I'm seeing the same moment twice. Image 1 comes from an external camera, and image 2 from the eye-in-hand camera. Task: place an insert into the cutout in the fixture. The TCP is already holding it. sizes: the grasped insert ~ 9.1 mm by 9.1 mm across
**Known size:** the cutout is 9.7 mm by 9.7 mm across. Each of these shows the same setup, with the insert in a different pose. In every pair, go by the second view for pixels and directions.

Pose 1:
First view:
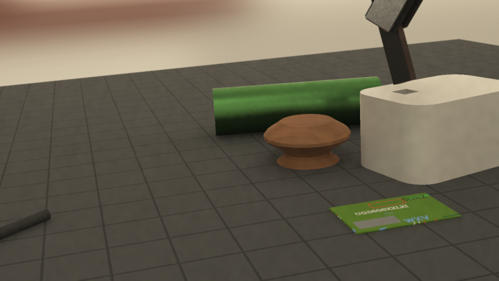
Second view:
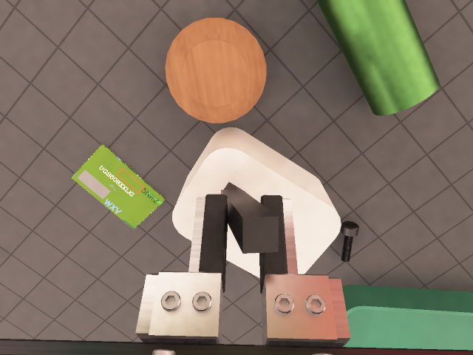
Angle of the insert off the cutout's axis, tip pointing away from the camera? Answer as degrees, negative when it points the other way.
18.2

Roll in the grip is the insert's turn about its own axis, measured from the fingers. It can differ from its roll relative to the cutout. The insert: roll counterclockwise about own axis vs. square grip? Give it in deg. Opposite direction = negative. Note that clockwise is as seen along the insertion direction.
1.3

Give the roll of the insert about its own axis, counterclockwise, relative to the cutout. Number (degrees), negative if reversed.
31.9

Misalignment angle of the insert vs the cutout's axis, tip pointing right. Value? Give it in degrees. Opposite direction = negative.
-7.1
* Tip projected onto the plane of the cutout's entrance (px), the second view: (231, 195)

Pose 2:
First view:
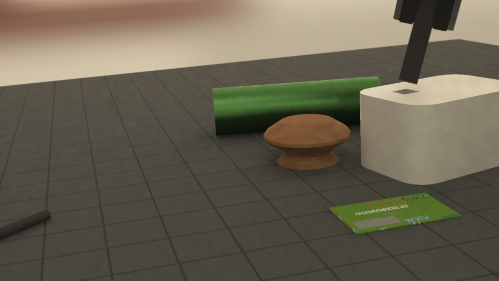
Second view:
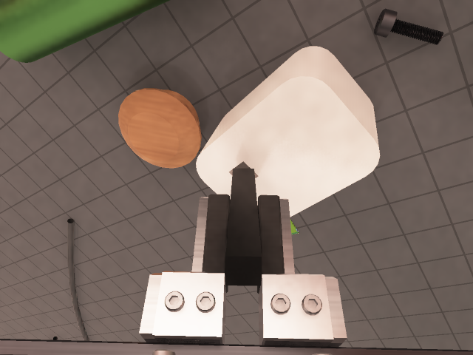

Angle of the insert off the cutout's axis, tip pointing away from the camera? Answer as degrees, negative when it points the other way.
18.5

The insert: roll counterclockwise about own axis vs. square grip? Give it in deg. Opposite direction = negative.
1.0

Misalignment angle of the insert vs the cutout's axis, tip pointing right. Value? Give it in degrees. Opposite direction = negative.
-8.1
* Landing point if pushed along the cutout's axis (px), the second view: (246, 172)
